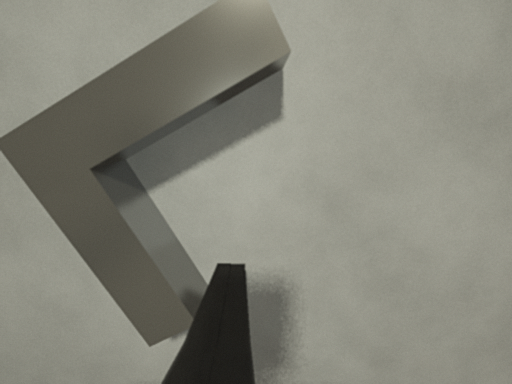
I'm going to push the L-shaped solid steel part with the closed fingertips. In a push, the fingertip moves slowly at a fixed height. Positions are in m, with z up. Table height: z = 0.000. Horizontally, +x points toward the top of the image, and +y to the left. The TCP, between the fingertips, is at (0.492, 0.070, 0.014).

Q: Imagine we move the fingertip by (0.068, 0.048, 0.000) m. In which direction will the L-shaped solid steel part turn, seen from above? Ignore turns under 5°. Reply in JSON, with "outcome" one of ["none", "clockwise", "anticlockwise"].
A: {"outcome": "none"}

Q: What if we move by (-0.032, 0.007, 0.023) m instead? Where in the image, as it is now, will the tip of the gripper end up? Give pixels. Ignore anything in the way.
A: (210, 377)

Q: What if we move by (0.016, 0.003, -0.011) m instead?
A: (226, 228)

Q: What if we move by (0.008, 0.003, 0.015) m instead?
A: (219, 273)
